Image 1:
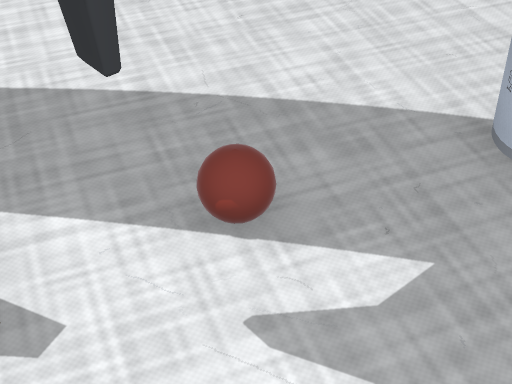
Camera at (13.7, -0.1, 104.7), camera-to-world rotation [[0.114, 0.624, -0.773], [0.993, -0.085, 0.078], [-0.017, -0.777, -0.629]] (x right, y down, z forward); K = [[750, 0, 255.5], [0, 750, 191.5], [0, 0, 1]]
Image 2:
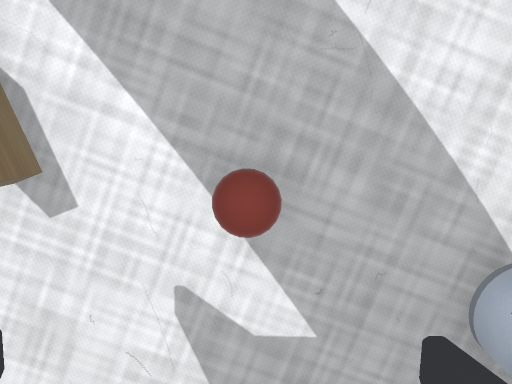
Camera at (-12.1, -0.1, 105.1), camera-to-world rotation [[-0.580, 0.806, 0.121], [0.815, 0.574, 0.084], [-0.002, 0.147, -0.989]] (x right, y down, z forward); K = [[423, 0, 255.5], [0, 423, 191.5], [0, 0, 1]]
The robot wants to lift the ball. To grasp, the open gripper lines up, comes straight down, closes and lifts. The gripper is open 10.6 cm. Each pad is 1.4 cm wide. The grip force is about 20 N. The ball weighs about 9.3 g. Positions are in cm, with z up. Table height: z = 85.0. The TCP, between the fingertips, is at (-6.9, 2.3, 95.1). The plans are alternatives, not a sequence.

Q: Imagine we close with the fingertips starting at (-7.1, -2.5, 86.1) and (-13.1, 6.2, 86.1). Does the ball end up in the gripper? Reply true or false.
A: true

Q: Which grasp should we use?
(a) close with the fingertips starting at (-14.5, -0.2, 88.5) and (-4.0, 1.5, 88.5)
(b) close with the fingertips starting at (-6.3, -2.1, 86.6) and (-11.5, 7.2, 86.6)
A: (b)

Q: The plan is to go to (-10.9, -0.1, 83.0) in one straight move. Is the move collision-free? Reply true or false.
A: false

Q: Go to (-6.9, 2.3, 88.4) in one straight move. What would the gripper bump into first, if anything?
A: Nothing
